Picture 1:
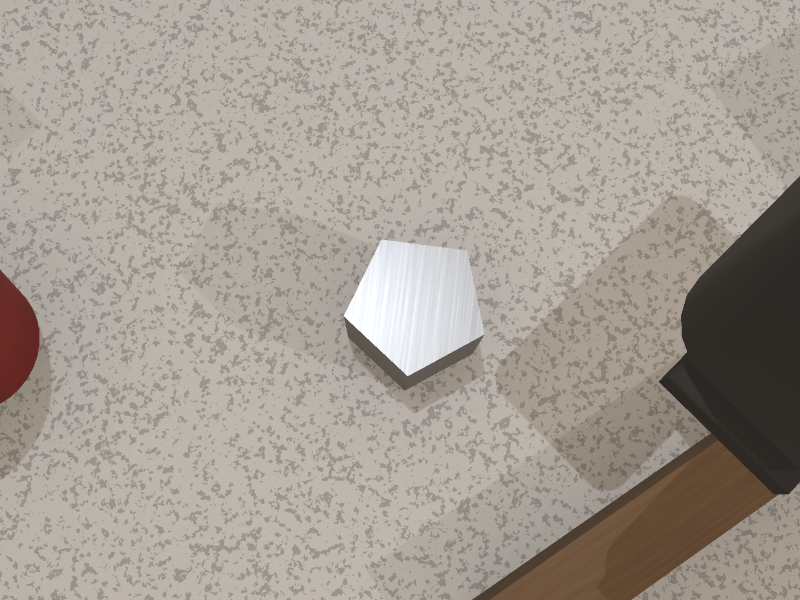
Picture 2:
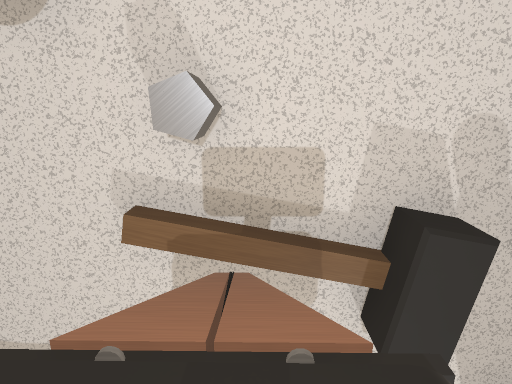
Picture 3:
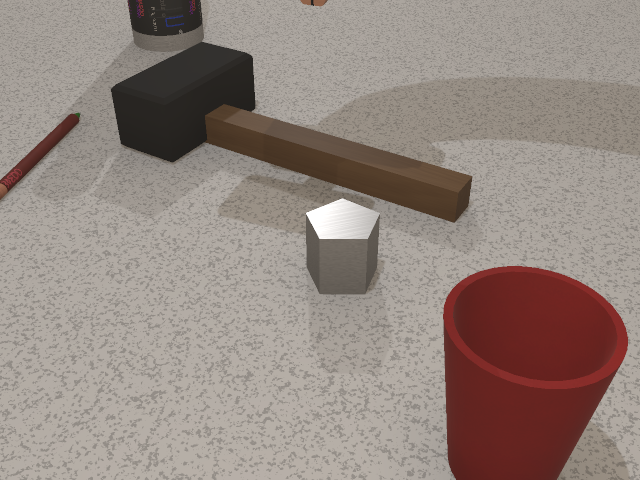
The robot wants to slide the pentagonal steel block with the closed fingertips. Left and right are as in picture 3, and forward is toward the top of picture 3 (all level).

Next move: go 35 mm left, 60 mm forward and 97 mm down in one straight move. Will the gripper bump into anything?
No
